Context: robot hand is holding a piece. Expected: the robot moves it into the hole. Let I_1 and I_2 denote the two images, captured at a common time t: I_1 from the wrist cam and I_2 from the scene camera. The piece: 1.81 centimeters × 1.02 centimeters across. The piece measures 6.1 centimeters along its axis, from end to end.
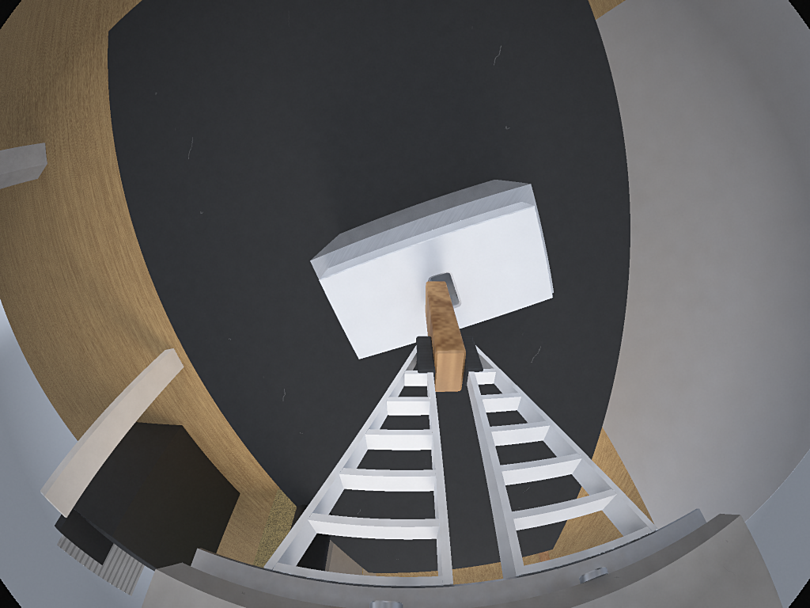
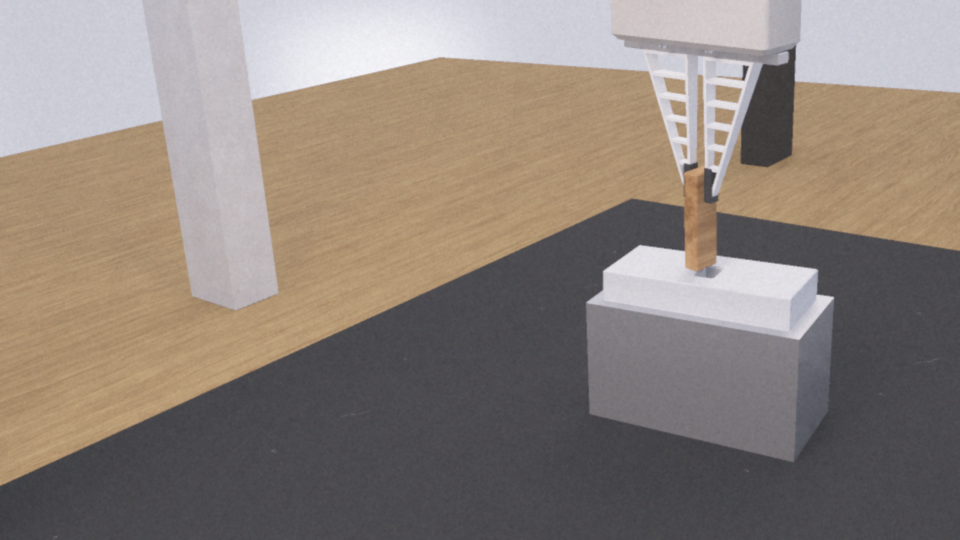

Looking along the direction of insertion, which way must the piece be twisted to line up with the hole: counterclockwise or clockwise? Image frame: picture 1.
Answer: counterclockwise
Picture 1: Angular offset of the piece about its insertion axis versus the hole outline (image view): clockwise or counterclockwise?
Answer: clockwise
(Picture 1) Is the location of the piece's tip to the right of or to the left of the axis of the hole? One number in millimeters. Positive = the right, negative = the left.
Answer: -6
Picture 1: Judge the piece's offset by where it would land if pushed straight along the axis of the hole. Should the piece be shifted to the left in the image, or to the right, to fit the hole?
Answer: It should be shifted to the right.
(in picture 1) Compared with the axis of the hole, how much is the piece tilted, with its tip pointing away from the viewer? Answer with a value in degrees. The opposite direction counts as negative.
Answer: -2
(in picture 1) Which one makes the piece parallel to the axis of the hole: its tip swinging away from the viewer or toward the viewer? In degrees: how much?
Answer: away, 2°
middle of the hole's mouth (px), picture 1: (445, 292)
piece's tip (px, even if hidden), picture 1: (435, 297)
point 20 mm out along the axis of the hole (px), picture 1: (449, 308)
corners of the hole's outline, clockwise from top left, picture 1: (429, 279), (449, 272), (460, 304), (440, 310)
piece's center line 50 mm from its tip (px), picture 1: (446, 354)
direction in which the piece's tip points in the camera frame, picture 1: [0.01, -0.44, 0.90]
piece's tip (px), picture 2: (700, 266)
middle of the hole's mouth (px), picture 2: (709, 271)
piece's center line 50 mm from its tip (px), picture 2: (700, 187)
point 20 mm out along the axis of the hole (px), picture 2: (709, 240)
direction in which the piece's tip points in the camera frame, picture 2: [0.08, 0.93, 0.37]
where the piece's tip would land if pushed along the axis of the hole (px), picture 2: (700, 270)
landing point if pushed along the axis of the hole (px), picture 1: (434, 295)
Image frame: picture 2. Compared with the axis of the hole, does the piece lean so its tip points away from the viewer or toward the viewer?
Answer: away
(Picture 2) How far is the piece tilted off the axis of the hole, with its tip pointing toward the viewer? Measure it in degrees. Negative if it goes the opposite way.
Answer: -2
